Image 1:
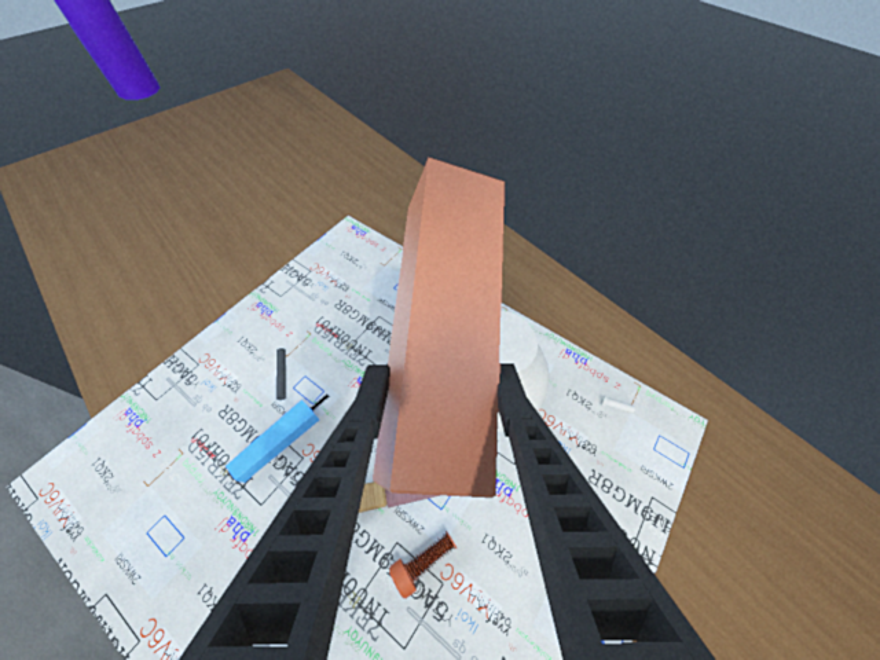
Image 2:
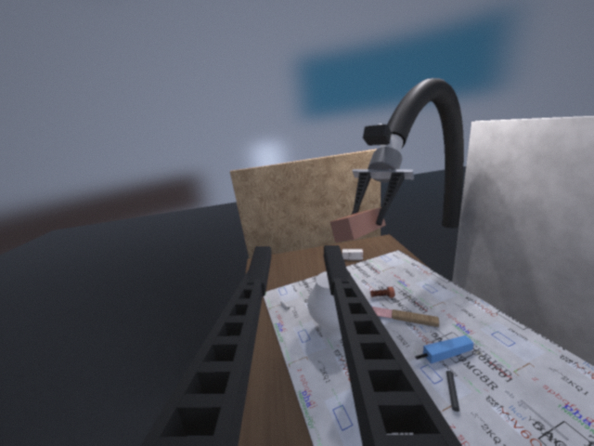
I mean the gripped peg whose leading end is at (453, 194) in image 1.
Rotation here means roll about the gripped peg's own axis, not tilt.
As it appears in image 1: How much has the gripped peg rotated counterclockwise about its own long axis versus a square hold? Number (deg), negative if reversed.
-18.9
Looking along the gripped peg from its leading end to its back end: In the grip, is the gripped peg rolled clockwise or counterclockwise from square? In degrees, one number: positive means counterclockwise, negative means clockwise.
+18.9
